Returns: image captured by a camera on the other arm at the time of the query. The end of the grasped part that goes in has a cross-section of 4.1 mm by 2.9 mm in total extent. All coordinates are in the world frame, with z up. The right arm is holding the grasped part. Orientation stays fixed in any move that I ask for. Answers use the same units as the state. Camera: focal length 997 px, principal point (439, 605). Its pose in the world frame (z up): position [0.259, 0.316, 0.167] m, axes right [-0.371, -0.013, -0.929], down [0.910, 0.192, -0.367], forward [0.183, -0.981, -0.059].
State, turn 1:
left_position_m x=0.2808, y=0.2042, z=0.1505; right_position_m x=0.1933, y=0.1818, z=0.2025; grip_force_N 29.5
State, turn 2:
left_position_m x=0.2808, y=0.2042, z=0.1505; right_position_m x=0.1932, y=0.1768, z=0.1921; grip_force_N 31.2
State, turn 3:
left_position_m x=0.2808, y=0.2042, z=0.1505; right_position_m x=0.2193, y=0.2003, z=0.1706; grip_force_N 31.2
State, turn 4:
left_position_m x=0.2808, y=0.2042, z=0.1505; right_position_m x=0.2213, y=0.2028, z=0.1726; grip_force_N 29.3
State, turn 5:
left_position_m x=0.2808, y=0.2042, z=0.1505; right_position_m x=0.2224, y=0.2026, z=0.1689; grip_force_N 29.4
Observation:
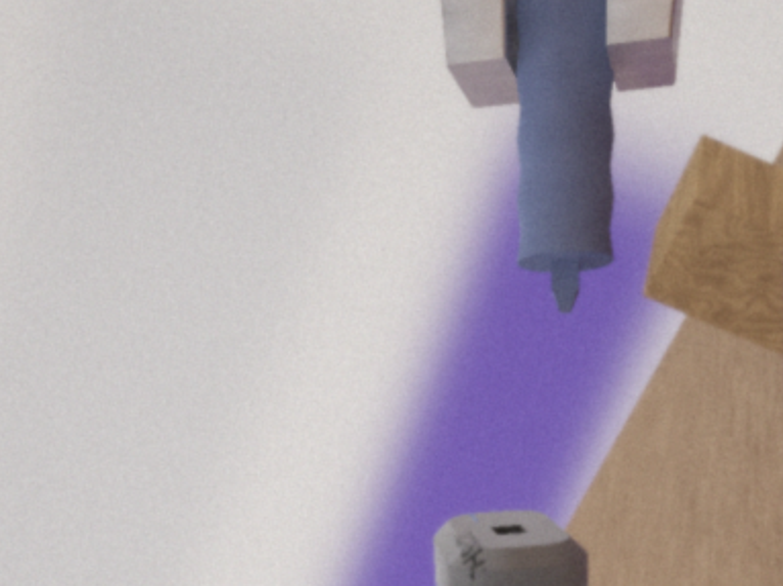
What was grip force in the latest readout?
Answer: 29.4 N

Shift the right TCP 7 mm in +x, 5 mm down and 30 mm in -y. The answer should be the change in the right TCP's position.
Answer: x=0.0070, y=-0.0300, z=-0.0050

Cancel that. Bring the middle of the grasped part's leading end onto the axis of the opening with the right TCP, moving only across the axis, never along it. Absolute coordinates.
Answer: x=0.2259, y=0.2080, z=0.1753

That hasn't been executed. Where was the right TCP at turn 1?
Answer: x=0.1933, y=0.1818, z=0.2025
